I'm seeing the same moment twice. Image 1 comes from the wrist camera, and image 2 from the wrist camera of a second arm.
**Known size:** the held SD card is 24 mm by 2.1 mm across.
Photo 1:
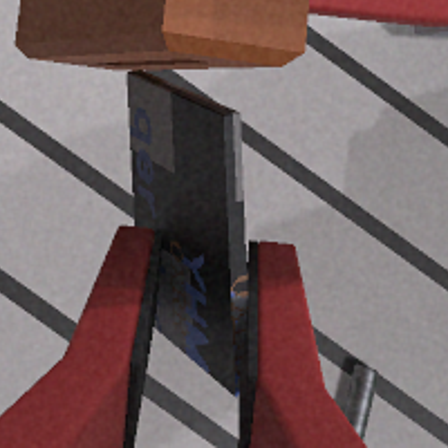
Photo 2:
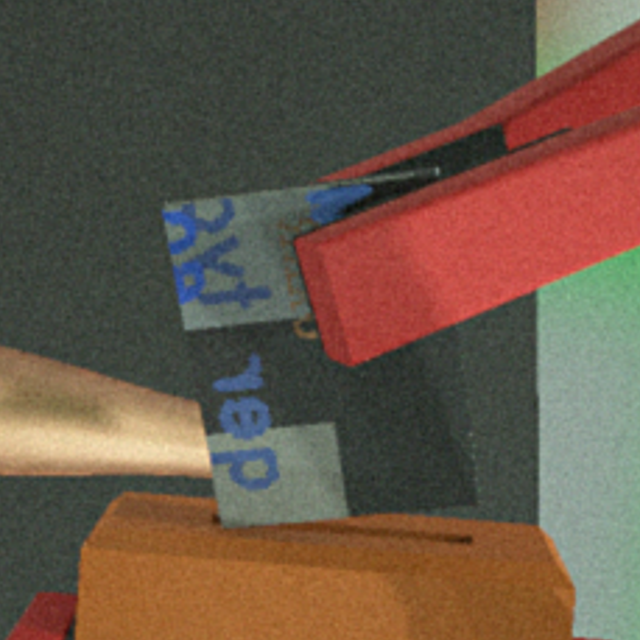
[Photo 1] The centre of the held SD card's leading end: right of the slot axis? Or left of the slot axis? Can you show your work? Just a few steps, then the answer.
Leading end at x=179, y=89, slot at x=150, y=63
Gap along the axis ≈ 2.7 mm
Pushed straight in, it lands at x=181, y=66
Its miss has a component of 31.4 px right
Scale that way ≈ 8.59 px/mm
Offset = 31.4 / 8.59 = 3.7 mm
Answer: right
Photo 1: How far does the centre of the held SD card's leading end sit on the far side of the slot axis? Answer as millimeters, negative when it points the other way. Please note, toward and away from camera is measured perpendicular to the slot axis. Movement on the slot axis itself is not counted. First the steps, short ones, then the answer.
Photo 1: leading end at x=179, y=89, slot at x=150, y=63
Photo 2: leading end at x=350, y=512, slot at x=341, y=529
Let g be the gap along the axis, d the offset away from photo 1's camera, and s the offset to the right in photo 1
s ≈ 3.7 mm
In photo 1 it looks 2.7 mm out along the axis: 1.0 g + 0.07 d = 2.7
In photo 2 it looks 0.7 mm across the axis (right is positive): -0.9 d + 0.44 s = 0.7
Solving: g = 2.6 mm, d = 1.0 mm
Answer: +1.0
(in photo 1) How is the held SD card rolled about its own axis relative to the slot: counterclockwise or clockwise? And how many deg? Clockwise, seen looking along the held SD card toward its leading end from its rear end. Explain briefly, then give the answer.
Across its leading end, its midline runs from x=171, y=91 to x=186, y=88
Matched to the slot, that would run from x=170, y=91 to x=187, y=88
So it's rolled about 2° clockwise
Answer: clockwise, 2°
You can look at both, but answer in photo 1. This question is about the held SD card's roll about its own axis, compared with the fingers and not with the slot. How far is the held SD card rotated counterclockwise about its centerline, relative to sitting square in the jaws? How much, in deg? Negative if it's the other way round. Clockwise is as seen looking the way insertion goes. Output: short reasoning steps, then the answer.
Across its leading end, its midline runs from x=171, y=91 to x=186, y=88
Square in the fingers, that would run from x=170, y=90 to x=188, y=89
So it's rolled about 32° clockwise
Answer: -32
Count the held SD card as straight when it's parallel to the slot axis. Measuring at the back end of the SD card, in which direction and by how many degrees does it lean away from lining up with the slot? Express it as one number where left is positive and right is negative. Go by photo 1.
-9°
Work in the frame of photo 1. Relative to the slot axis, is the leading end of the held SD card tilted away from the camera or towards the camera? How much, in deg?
towards, 18°
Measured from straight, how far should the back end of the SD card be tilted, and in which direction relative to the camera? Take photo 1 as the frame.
18°, toward the camera
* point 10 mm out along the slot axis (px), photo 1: x=140, y=150
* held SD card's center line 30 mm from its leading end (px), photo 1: x=190, y=336
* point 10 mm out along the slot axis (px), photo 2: x=349, y=425
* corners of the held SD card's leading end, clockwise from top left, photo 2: x=225, y=518, x=479, y=494, x=480, y=505, x=222, y=530
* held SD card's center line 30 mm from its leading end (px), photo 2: x=303, y=208
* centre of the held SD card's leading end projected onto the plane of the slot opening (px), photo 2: x=348, y=540
